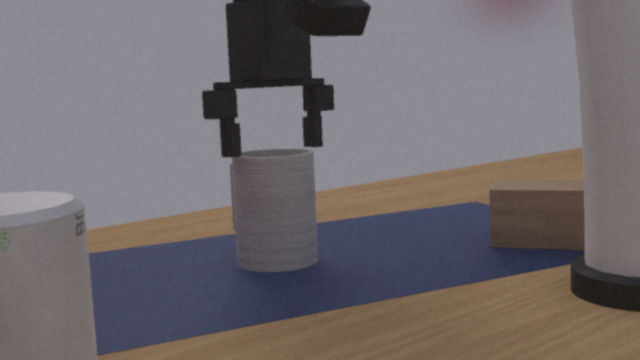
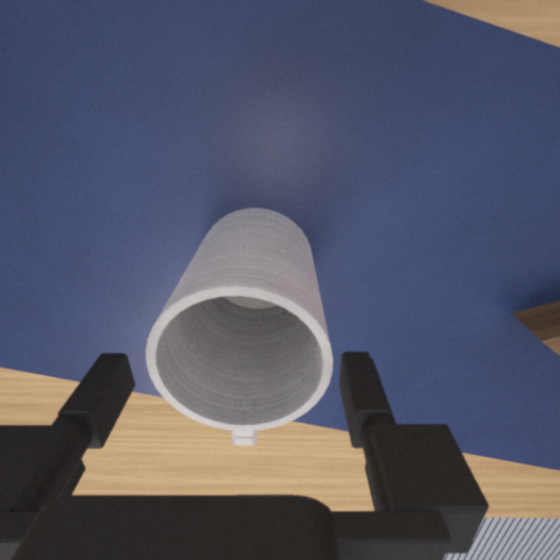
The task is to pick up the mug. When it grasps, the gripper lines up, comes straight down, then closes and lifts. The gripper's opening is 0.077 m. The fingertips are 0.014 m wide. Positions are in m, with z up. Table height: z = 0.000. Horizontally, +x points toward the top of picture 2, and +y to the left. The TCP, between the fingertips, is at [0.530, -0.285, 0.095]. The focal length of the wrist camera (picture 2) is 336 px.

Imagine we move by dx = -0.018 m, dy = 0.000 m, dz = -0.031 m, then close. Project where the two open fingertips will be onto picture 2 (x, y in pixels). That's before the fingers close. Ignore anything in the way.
[165, 353] and [327, 352]

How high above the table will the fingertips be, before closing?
0.065 m

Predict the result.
It's held firmly, and lifts cleanly.

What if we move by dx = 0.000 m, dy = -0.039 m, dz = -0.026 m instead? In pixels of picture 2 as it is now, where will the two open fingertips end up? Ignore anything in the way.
[244, 328] and [420, 327]

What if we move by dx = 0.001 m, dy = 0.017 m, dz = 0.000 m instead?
[86, 368] and [294, 367]
